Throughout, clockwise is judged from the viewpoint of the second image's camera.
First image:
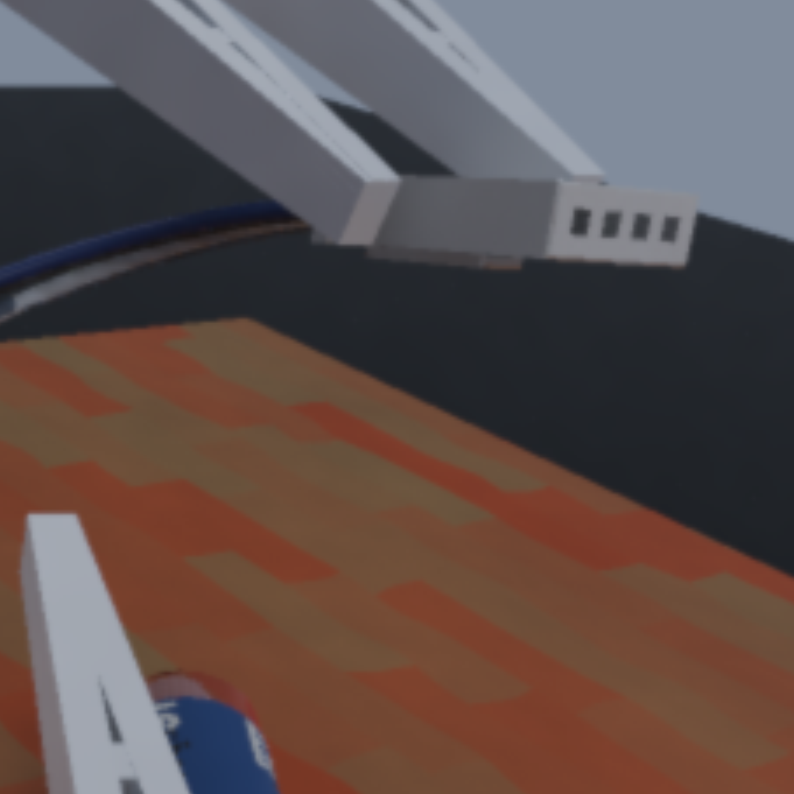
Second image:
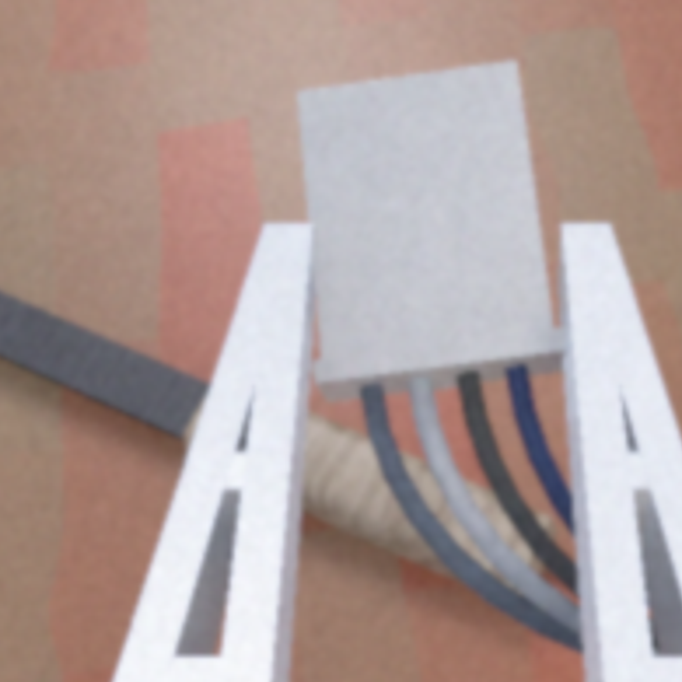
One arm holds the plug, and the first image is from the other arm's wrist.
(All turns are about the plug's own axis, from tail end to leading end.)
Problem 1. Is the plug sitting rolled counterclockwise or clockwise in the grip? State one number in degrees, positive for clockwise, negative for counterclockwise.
-5
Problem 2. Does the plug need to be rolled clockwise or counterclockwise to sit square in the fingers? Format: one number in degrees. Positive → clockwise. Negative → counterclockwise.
5
